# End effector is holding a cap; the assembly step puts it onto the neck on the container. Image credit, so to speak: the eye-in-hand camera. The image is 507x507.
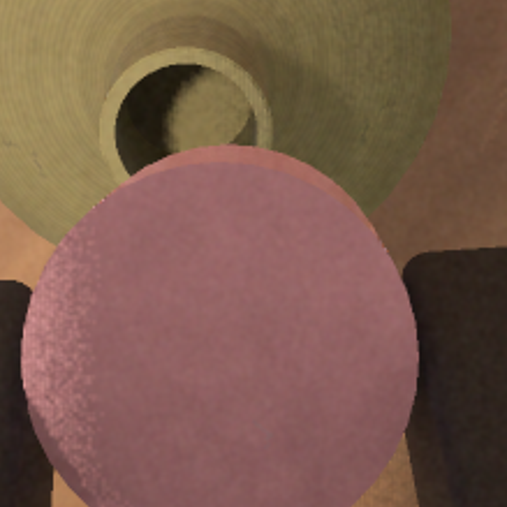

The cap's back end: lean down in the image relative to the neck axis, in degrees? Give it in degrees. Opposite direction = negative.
-9
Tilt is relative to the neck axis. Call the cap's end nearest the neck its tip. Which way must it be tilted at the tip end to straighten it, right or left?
left
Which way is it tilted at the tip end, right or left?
right
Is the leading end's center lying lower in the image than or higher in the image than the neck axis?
lower
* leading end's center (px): (229, 309)
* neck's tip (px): (186, 133)
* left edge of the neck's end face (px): (99, 134)
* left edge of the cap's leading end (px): (63, 312)
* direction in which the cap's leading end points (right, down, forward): [-0.04, -0.06, 1.00]
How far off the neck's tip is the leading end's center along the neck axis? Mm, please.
Can't tell exactly when looking along the axis: about 25 to 39 mm. A look from the side would help.
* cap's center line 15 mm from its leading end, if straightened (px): (231, 411)
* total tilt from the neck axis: 10°
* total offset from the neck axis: 3.5 mm
